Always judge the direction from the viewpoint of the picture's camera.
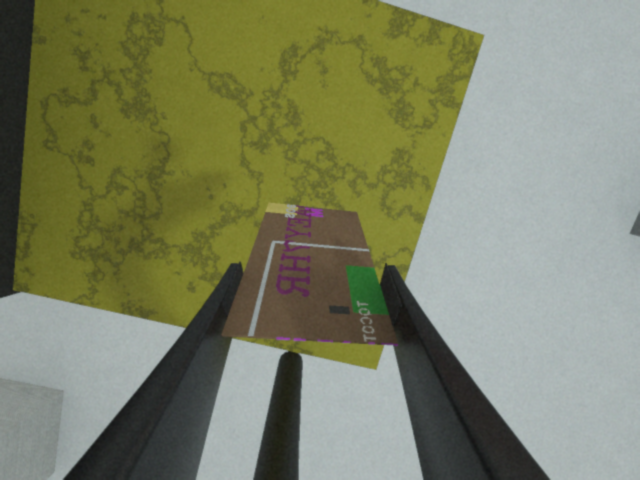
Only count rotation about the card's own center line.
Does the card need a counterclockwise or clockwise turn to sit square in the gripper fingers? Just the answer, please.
counterclockwise
